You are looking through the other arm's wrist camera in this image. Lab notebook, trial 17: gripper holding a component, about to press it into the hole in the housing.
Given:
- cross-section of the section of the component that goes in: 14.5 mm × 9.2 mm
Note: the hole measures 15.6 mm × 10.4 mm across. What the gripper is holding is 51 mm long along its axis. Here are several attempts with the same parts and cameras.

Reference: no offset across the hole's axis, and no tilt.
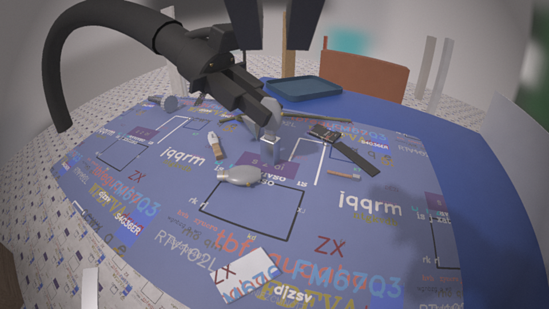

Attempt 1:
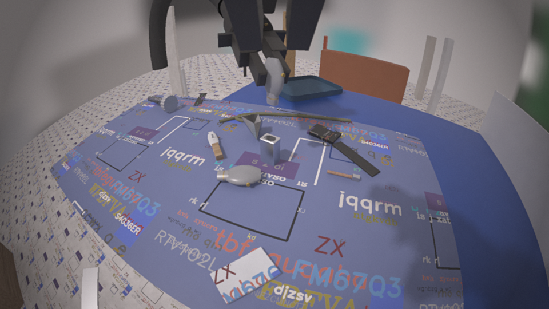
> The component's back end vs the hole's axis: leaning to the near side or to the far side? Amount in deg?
0 degrees
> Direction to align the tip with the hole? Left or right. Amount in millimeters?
left, 2.6 mm

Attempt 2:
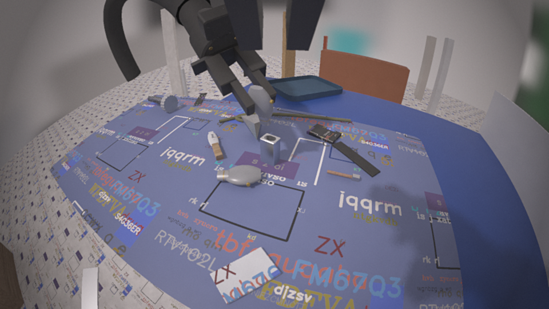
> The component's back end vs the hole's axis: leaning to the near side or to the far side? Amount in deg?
near side, 15 degrees
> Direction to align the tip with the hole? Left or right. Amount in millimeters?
right, 5.3 mm
